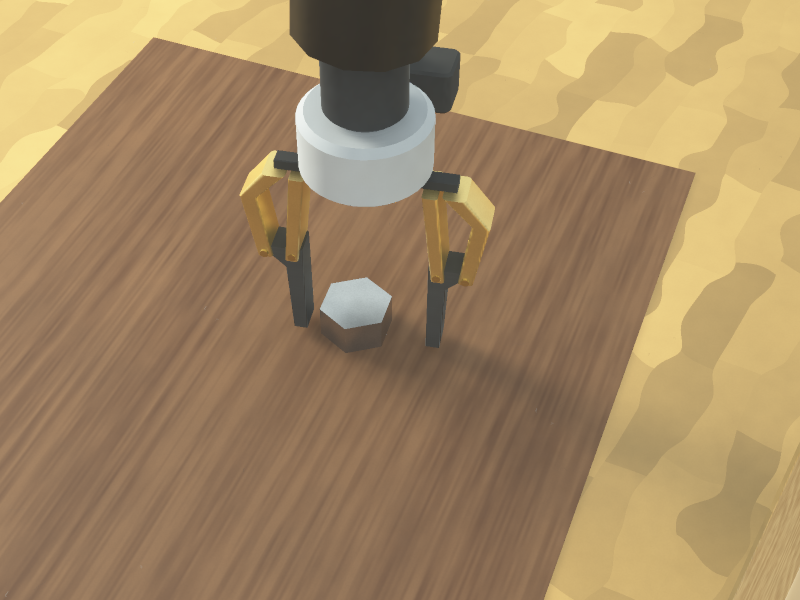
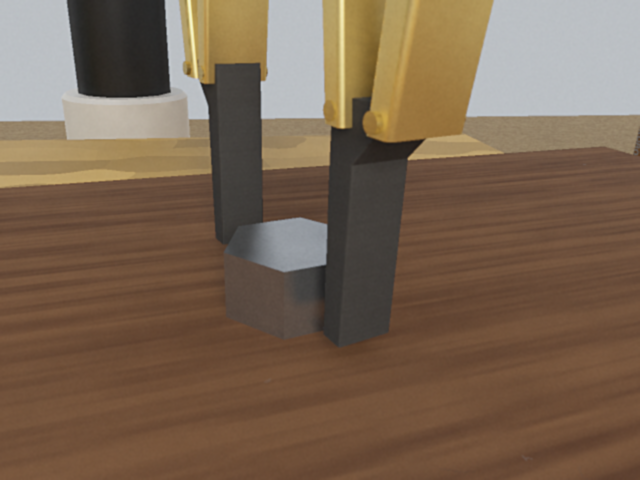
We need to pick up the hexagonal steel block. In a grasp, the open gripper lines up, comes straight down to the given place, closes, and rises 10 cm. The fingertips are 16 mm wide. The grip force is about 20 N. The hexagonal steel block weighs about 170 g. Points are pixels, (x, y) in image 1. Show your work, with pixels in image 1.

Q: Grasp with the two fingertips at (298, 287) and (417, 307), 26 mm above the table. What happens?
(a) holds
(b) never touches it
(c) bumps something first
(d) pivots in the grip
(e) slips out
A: Way in: clear.
Between the pads: nothing. They close 7 mm short of it.
Answer: b
